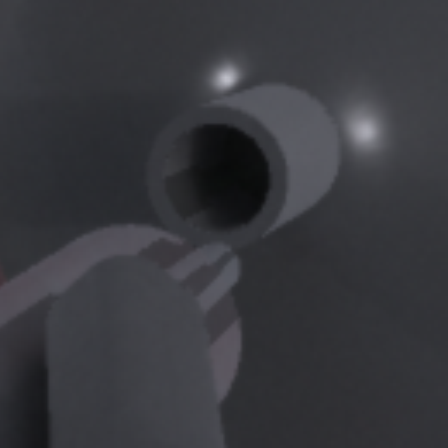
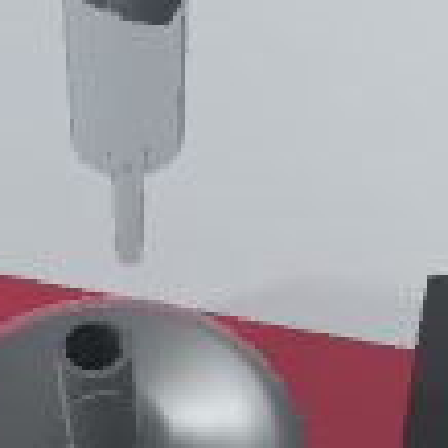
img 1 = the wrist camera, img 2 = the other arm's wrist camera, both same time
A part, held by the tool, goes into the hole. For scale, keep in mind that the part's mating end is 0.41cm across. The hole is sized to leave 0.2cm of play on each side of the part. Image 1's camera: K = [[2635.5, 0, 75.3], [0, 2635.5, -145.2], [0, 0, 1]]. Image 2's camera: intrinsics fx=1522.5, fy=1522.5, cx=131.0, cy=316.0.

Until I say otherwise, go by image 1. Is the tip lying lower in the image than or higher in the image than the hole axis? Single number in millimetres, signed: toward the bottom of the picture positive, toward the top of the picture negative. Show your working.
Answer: Tip at [216, 267], hole at [216, 177]
Gap along the axis ≈ 18.2 mm
Pushed straight in, it lands at [273, 232]
Its miss has a component of 52.0 px toward the bottom of the picture
Scale that way ≈ 13.48 px/mm
Offset = 52.0 / 13.48 = 3.9 mm
Answer: 3.9

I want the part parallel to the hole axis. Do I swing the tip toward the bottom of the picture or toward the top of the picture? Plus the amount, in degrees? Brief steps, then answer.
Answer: Tip at [216, 267]
30 mm back along its center line: [100, 361]
If it were straight, that would be at [91, 343]
The difference has a component of 17.6 px toward the bottom of the picture
At about 17.72 px/mm, that's 17.6 / 17.72 = 1.0 mm
Its back end leans asin(1.0 / 30) = 2° that way, so its tip points toward the top of the picture
Answer: down, 2 degrees
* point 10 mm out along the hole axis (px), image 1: [183, 193]
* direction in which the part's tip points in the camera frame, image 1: [0.27, -0.03, 0.96]
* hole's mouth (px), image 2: [94, 345]
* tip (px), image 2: [129, 254]
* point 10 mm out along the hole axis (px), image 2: [89, 301]
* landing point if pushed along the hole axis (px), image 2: [135, 337]

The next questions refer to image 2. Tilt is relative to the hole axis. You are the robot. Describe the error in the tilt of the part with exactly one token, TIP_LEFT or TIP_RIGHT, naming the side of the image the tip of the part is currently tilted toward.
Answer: TIP_LEFT

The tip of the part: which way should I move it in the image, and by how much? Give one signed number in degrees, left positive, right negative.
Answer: -2°
